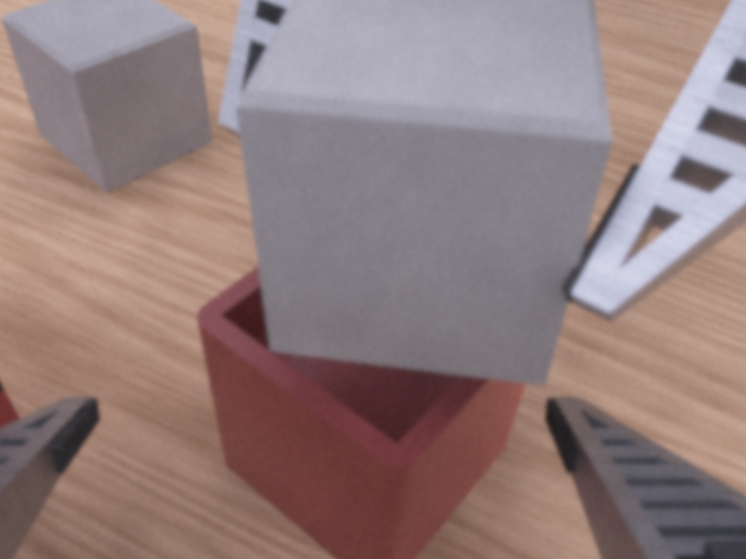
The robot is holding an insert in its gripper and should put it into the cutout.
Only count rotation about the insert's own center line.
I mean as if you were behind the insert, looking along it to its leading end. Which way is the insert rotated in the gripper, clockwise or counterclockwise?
counterclockwise
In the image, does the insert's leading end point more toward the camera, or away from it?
away
